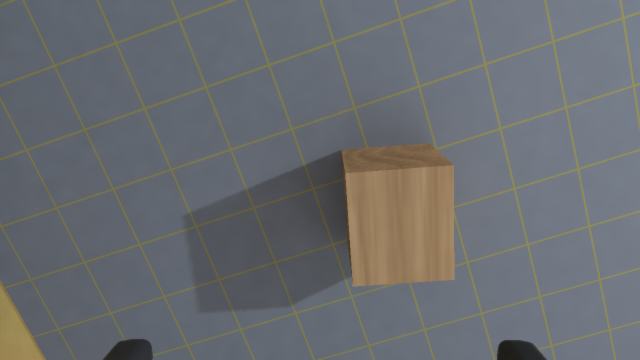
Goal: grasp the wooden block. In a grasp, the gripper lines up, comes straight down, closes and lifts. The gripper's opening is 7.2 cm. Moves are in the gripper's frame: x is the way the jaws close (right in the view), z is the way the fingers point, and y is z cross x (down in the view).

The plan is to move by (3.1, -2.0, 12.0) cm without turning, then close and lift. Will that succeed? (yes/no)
no

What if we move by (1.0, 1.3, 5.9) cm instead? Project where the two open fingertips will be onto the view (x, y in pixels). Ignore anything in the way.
(245, 275) and (459, 275)

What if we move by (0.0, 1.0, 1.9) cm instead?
(182, 338) and (466, 338)

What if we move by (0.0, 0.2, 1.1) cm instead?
(169, 329) and (480, 330)

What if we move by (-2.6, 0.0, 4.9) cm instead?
(123, 252) and (355, 253)

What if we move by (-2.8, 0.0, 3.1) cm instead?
(91, 279) and (354, 280)

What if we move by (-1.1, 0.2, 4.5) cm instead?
(169, 263) and (406, 263)

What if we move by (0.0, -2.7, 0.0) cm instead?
(138, 229) and (511, 229)
